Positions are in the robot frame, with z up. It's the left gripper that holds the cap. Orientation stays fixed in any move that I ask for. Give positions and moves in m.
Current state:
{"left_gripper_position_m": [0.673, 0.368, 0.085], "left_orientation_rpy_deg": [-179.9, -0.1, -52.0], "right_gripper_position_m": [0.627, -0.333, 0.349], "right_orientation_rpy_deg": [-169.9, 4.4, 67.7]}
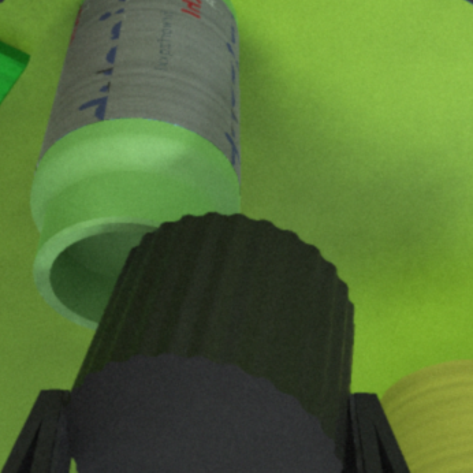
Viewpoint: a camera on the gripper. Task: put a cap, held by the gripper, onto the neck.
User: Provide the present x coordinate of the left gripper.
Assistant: 0.673 m
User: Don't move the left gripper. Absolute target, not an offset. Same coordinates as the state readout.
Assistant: [0.673, 0.368, 0.085]
